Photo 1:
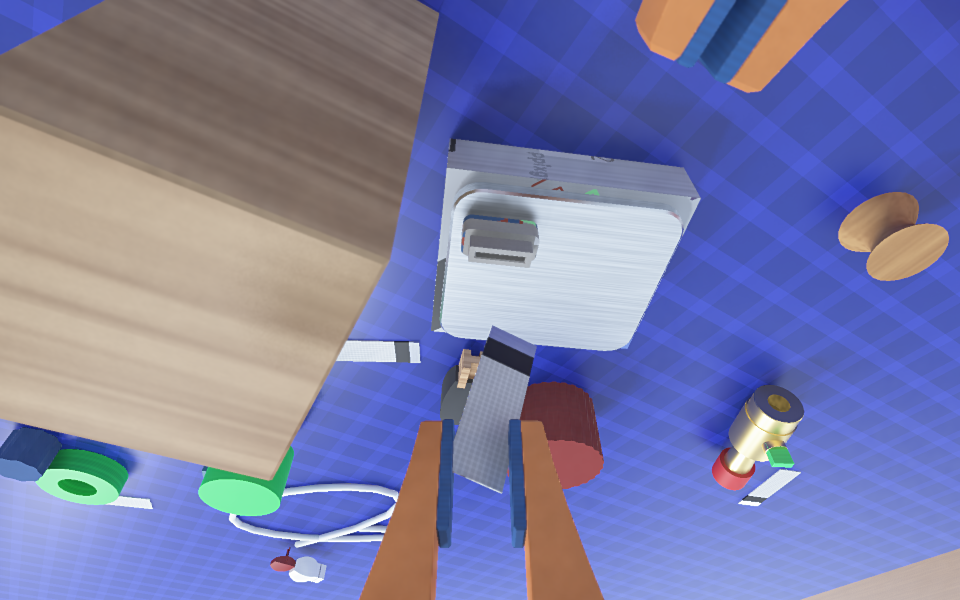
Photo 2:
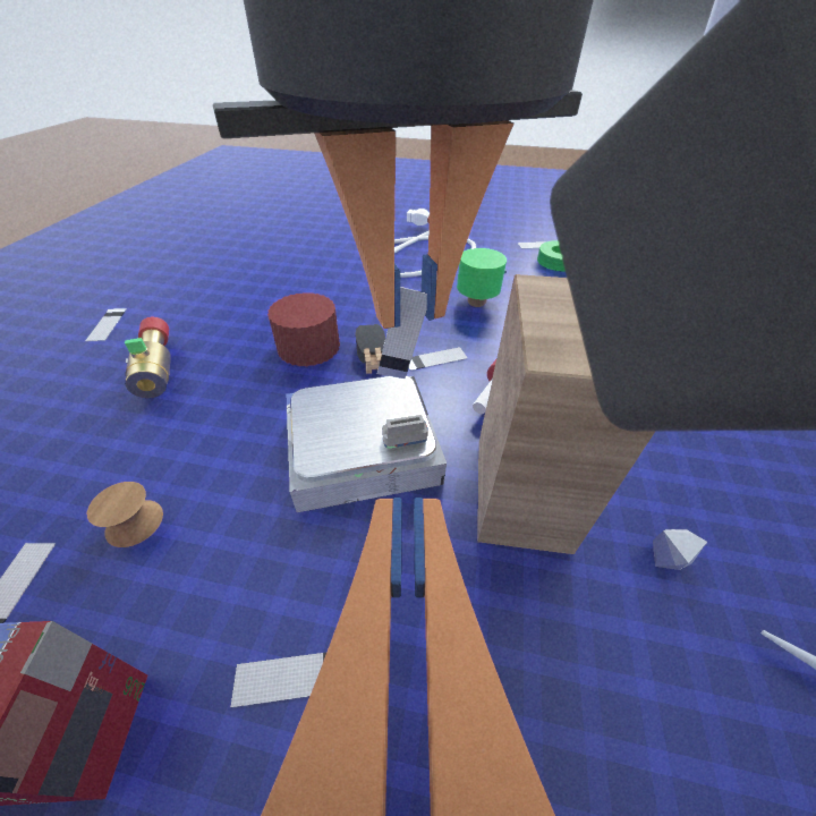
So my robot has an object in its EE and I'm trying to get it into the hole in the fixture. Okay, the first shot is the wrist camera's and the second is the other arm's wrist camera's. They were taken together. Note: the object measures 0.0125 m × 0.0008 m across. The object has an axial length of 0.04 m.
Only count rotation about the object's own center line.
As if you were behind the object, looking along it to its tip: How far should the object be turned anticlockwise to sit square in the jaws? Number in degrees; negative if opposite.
21.9
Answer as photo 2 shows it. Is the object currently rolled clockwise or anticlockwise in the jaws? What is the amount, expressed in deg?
clockwise, 21.9 degrees
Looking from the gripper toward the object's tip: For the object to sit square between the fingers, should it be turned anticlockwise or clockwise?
anticlockwise
